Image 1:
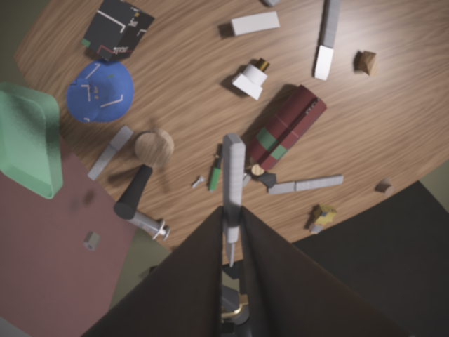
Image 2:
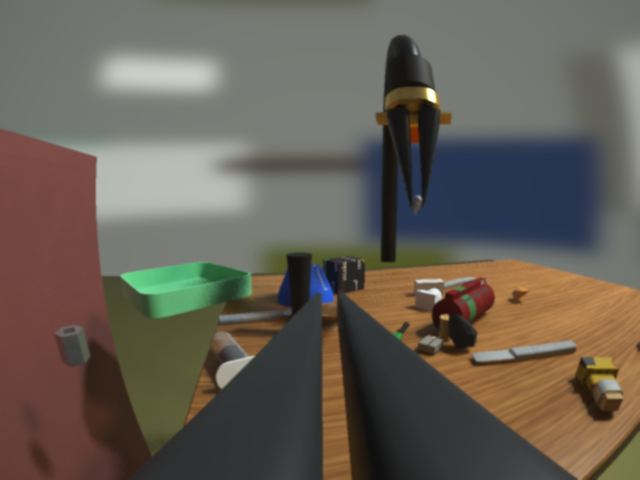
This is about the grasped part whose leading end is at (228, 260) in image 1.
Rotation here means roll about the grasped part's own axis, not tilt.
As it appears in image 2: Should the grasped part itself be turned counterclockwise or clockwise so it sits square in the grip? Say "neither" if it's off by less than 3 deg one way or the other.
counterclockwise
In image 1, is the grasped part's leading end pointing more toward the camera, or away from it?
away
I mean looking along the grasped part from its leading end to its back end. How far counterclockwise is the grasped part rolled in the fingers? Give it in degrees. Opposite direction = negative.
-16.3
